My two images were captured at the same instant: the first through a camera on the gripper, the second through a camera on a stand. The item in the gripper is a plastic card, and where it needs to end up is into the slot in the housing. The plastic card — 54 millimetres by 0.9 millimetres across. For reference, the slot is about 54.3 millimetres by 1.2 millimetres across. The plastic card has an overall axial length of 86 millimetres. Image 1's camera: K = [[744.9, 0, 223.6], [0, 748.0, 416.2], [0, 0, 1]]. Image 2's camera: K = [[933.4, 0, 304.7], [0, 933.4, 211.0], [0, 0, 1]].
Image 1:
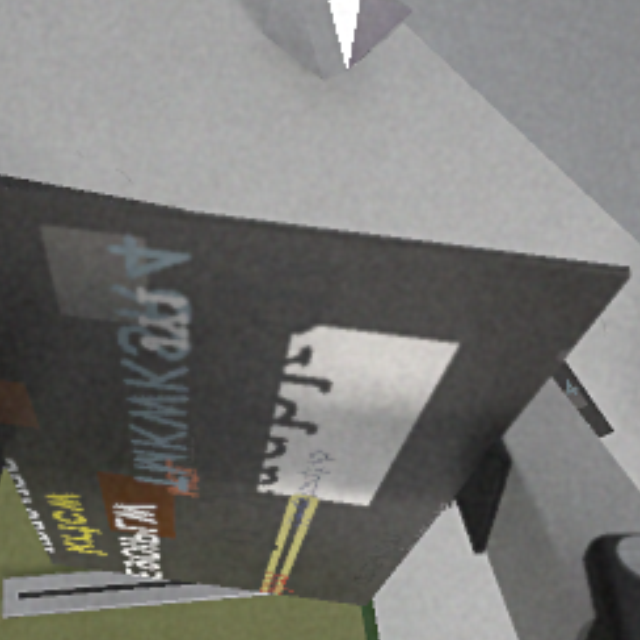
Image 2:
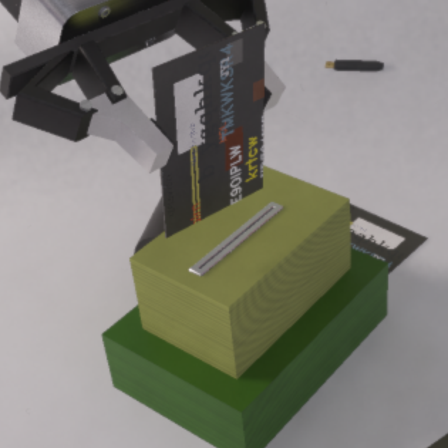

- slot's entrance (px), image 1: [160, 583]
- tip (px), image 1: [208, 582]
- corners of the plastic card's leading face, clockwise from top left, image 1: [61, 560], [357, 600], [357, 605], [60, 565]
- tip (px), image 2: [215, 212]
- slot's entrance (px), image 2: [238, 236]
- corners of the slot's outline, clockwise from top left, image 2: [199, 266], [271, 207], [273, 208], [201, 267]
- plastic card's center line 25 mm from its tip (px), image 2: [214, 168]
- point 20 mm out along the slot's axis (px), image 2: [234, 201]
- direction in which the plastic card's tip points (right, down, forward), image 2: [-0.04, 0.75, 0.66]
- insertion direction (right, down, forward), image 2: [0.04, 0.80, 0.60]
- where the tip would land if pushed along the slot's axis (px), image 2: [219, 243]
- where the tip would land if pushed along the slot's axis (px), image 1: [206, 600]
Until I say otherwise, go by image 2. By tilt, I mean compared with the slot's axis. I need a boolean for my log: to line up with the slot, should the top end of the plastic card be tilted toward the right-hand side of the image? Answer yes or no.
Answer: no
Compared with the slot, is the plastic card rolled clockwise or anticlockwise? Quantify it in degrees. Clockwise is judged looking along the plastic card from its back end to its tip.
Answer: 12 degrees clockwise
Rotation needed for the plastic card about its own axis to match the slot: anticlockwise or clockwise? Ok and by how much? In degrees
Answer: 12 degrees anticlockwise
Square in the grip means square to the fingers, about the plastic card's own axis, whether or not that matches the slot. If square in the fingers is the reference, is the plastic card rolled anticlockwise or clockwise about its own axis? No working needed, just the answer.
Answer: clockwise
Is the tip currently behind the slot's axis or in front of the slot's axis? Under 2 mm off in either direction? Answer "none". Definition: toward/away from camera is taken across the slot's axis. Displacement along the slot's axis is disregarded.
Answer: in front
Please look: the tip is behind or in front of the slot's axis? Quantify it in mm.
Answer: 3.5 mm in front
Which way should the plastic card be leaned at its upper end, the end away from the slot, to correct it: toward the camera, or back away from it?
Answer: Back away from it
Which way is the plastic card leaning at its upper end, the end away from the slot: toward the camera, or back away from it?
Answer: Toward the camera
